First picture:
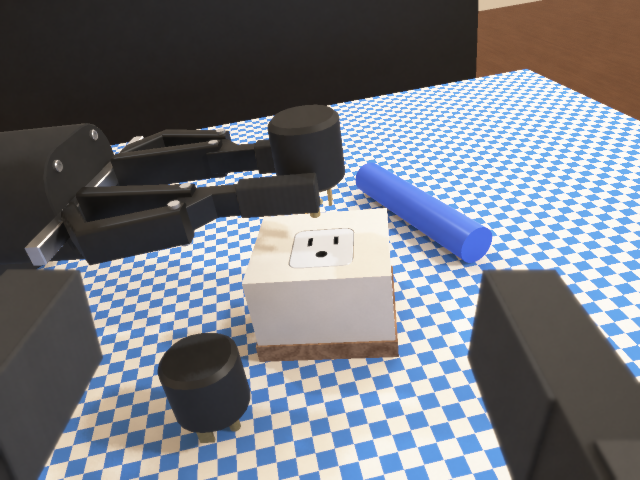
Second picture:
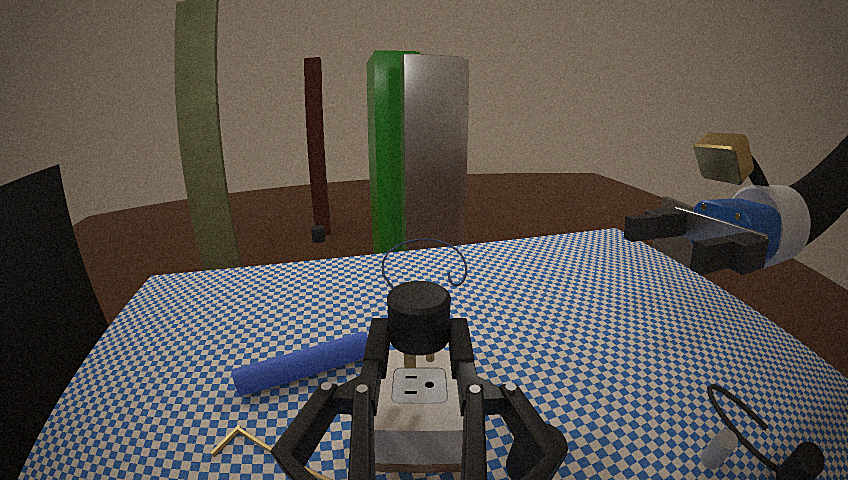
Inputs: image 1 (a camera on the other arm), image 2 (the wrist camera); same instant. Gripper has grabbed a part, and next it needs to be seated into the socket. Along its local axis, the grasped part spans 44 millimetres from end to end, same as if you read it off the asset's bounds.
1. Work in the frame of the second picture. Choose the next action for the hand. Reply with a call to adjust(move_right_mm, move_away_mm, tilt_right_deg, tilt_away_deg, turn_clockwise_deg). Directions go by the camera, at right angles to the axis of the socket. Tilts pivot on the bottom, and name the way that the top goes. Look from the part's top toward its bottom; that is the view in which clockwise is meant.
adjust(-0.1, 0.0, 0, 0, 0)
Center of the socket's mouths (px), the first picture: [322, 247]
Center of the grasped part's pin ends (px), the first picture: [316, 209]
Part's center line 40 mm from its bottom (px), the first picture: [303, 126]
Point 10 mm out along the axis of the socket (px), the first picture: [319, 229]
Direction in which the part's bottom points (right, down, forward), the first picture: [0.13, 0.84, 0.53]
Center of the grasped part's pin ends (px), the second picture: [419, 359]
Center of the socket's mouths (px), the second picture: [419, 384]
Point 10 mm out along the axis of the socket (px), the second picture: [419, 373]
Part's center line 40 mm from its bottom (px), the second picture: [418, 301]
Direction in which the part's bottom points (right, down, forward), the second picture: [0.01, 0.92, 0.39]
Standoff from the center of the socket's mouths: 21.0 mm
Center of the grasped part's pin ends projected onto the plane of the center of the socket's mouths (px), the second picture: [419, 384]
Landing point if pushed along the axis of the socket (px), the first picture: [322, 247]
